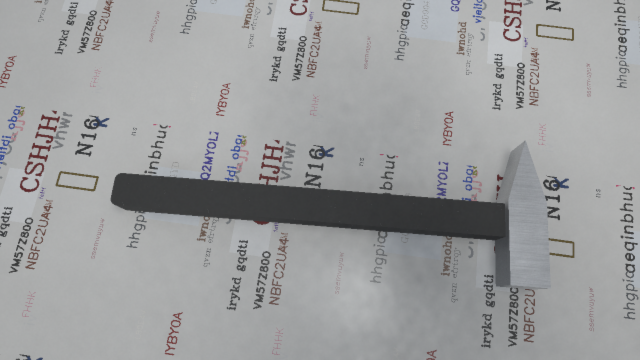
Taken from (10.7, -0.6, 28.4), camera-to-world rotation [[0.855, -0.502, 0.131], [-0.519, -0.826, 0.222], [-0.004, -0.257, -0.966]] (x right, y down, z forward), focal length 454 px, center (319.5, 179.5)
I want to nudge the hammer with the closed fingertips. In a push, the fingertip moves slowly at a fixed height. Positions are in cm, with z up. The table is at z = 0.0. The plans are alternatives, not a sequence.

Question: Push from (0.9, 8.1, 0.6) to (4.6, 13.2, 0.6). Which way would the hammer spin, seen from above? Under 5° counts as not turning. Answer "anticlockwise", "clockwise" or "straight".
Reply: clockwise

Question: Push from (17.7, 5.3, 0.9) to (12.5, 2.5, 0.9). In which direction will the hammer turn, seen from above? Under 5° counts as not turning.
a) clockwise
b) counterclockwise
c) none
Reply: b

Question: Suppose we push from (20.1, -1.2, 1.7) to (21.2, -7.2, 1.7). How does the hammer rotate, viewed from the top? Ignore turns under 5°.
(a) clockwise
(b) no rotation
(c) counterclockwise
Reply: c

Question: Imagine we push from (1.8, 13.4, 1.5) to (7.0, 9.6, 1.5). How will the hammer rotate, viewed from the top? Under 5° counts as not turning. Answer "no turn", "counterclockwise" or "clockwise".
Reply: no turn

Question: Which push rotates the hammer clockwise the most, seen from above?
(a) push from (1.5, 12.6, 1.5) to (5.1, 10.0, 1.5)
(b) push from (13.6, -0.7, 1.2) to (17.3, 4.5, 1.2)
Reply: (b)

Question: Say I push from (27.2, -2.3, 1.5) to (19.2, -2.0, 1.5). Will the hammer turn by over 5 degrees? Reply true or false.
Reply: false

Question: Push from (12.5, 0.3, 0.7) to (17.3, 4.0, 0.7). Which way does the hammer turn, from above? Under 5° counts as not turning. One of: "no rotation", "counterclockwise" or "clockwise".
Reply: clockwise

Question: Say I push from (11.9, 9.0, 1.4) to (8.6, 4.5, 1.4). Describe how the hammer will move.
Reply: It slides, and turns counterclockwise by about 15° (seen from above).

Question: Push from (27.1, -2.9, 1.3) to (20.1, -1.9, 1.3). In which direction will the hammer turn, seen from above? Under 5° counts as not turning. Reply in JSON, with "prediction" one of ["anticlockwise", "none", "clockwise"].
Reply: {"prediction": "none"}
